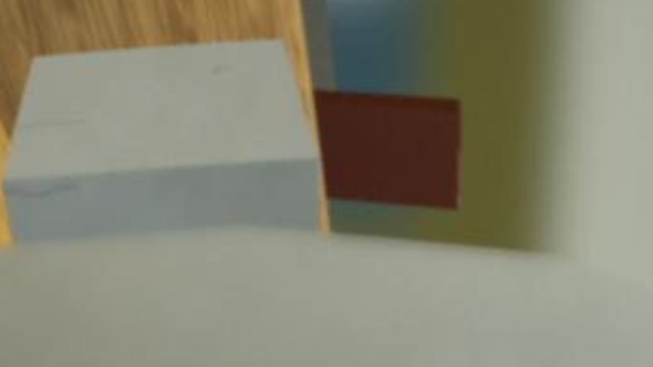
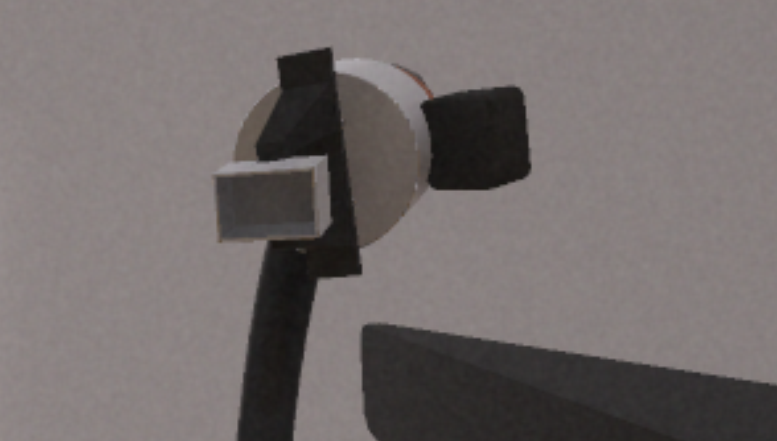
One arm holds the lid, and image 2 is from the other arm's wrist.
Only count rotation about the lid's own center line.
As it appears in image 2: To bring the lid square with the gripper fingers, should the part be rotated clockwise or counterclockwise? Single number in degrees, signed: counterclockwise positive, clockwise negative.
5

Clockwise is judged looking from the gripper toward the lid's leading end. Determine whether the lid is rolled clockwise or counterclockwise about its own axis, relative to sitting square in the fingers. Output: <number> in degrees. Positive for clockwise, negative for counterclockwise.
-5

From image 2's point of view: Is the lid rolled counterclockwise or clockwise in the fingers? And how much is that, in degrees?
5° clockwise
